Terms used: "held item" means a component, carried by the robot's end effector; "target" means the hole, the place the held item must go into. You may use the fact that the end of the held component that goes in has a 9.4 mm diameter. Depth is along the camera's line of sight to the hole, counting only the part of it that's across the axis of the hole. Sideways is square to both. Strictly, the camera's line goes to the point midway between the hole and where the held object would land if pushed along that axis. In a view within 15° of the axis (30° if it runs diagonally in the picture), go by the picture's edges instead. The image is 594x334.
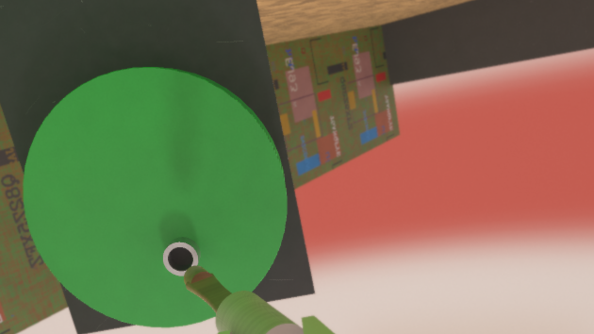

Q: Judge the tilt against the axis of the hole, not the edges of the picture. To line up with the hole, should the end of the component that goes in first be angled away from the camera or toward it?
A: toward
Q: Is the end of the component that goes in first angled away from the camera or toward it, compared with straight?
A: away
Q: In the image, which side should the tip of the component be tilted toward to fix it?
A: Right
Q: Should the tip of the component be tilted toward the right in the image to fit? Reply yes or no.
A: yes
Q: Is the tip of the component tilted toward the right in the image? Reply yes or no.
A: no
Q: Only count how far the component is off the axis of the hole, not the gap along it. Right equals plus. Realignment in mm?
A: -8 mm
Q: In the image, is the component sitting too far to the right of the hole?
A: Yes
